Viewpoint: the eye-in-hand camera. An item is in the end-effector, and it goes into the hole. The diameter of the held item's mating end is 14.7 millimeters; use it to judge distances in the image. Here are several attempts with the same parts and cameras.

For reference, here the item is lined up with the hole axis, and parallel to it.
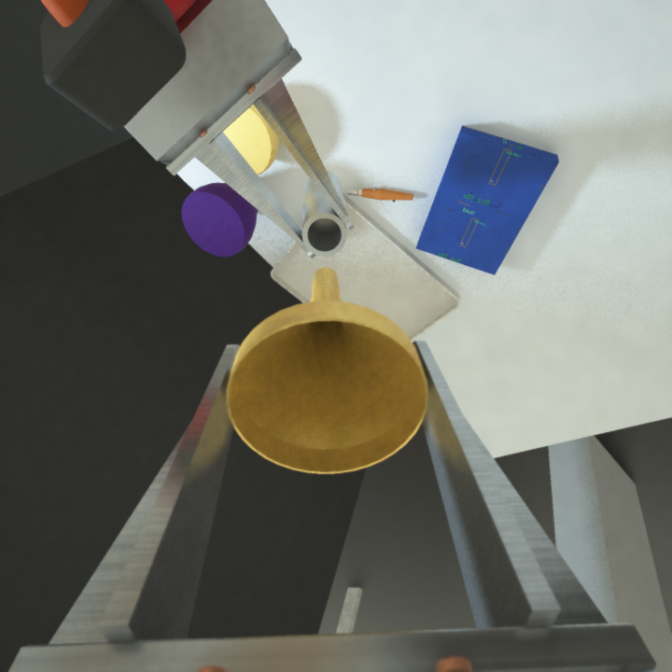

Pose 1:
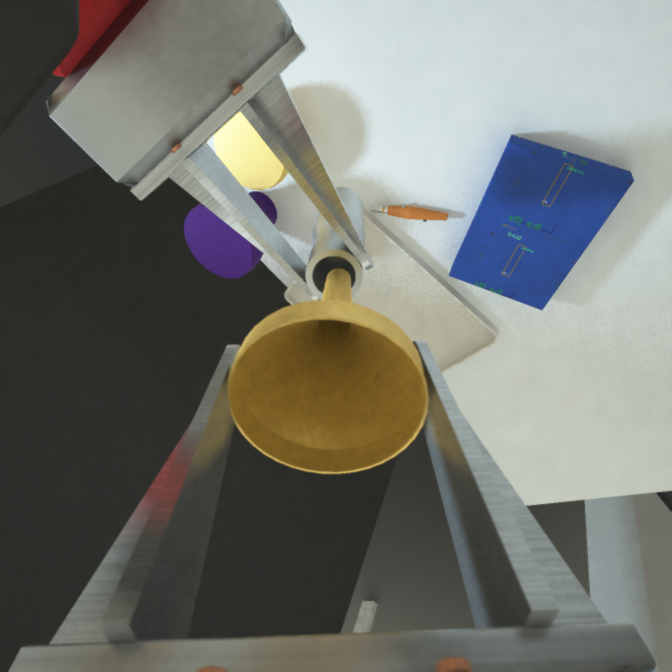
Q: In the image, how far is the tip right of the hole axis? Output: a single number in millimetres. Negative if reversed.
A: 2.4
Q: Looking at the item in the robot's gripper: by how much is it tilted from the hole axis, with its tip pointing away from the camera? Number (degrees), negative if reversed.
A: 0
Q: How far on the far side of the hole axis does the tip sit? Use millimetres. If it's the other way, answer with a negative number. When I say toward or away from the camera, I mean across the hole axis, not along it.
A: 0.8
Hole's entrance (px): [334, 276]

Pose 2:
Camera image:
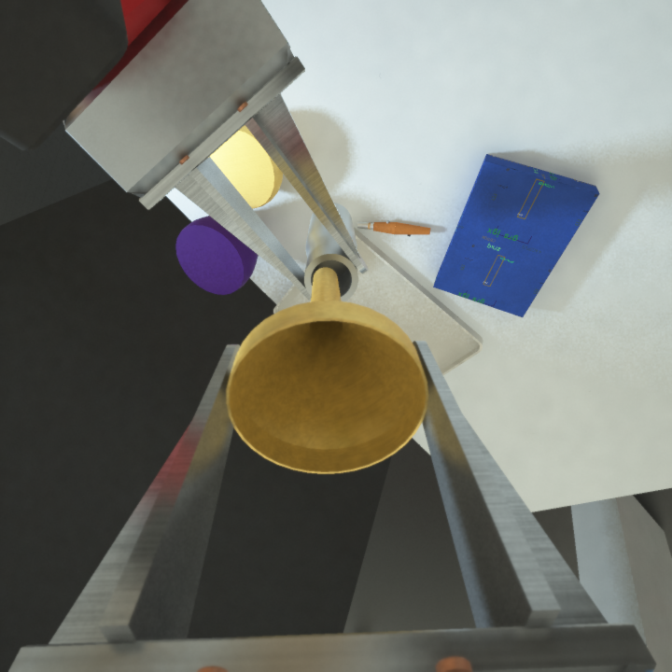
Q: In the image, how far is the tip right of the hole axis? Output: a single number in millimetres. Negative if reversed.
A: -3.0
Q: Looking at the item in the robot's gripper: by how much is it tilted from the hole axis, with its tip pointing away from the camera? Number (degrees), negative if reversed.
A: -4
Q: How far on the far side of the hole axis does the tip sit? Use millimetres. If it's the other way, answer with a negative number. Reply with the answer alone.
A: -4.9
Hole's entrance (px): [331, 280]

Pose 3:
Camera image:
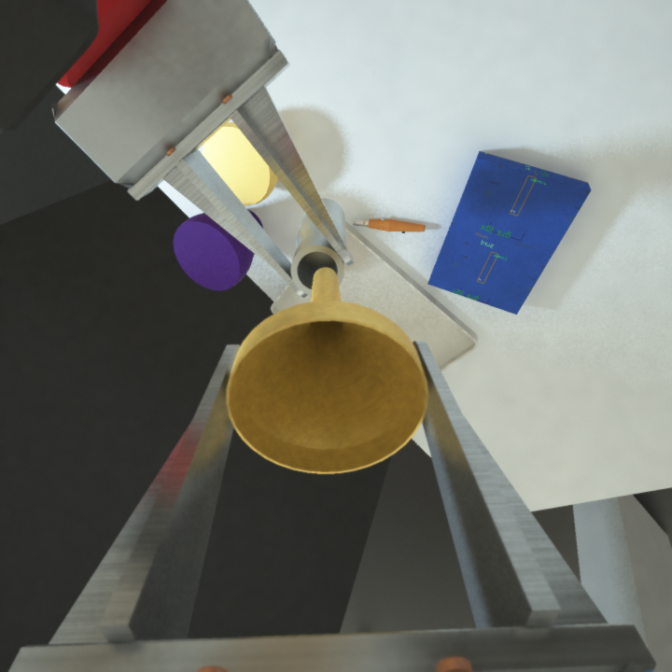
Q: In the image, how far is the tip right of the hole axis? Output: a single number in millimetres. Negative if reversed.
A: 4.4
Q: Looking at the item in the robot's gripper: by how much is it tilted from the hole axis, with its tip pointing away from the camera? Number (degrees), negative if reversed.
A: -4
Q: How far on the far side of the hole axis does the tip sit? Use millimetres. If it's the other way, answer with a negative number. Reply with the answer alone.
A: -2.6
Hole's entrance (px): [317, 271]

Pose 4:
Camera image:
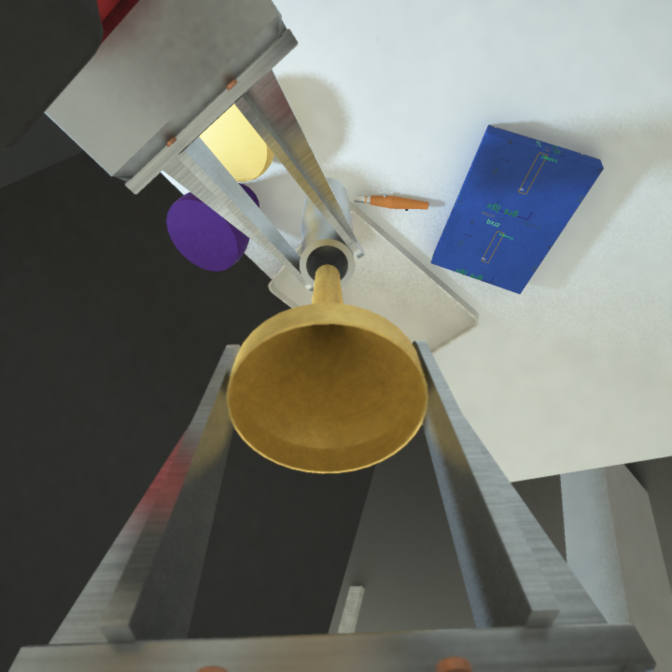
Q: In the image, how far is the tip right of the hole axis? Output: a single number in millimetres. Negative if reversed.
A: 0.1
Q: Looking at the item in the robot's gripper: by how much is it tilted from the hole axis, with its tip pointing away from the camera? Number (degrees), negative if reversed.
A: 0
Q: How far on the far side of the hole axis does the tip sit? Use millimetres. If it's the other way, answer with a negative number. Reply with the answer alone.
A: 1.0
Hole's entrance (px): [327, 265]

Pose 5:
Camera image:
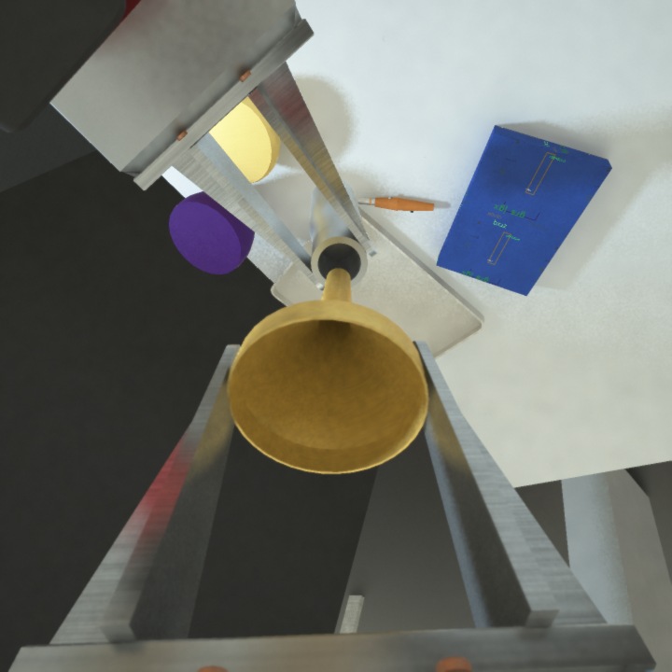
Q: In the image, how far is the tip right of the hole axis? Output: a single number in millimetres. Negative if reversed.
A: -1.1
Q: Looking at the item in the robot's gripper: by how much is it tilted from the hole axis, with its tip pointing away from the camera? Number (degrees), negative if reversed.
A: 1
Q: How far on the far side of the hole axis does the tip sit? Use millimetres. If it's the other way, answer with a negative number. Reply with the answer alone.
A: 5.4
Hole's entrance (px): [339, 264]

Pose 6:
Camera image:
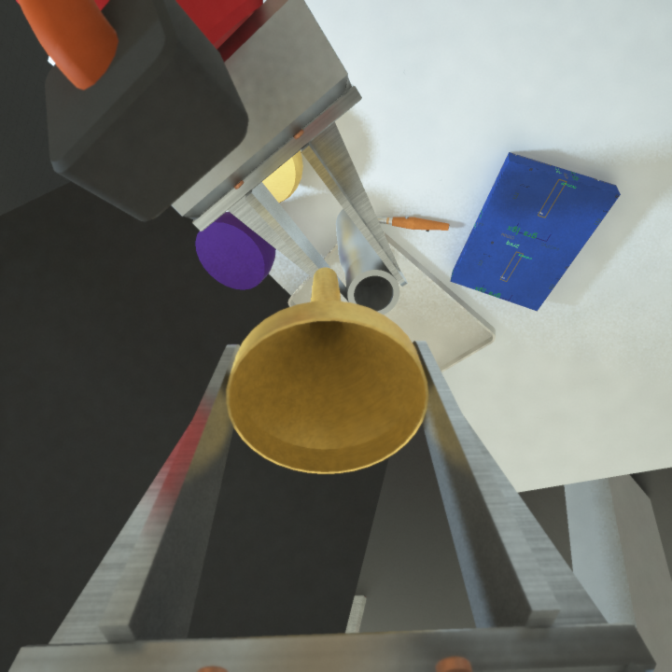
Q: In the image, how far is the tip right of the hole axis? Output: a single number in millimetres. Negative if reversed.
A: -23.2
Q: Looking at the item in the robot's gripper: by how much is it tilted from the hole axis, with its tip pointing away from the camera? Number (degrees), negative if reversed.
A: 0
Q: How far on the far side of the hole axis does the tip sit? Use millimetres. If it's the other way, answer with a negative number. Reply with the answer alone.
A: -19.1
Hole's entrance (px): [373, 294]

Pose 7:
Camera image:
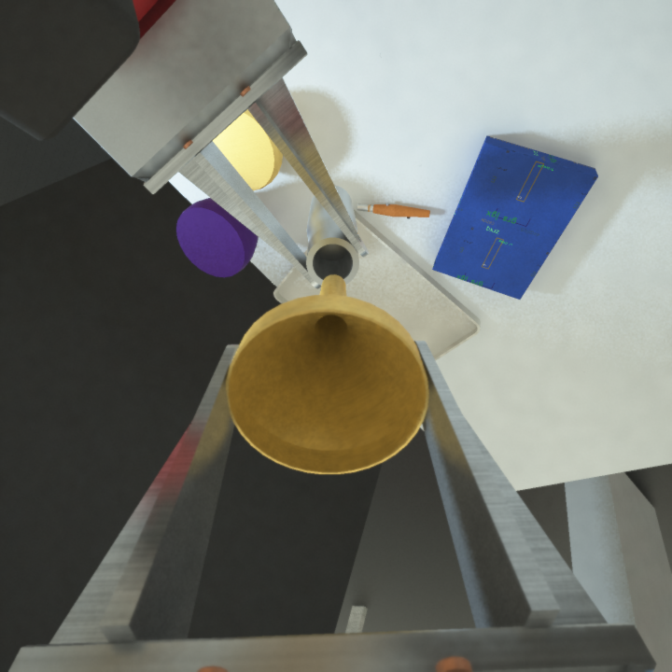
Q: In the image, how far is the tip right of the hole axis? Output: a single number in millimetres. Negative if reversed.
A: 0.3
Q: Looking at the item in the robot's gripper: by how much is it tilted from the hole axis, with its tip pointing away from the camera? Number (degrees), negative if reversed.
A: 2
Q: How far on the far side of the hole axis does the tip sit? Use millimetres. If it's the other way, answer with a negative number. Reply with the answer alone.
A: 4.1
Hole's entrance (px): [332, 263]
